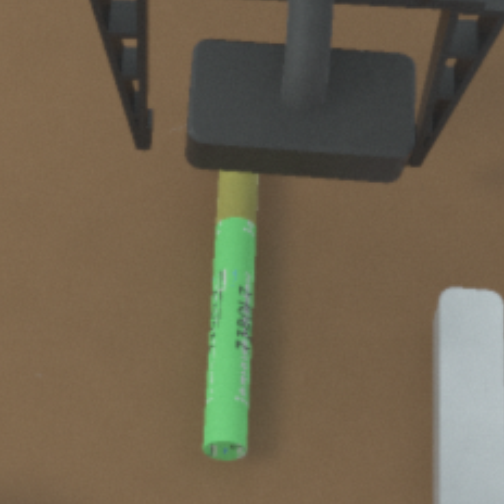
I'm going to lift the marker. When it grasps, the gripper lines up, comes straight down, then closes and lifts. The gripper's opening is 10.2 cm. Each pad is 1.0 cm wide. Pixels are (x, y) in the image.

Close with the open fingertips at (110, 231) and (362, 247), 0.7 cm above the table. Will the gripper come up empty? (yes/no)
no
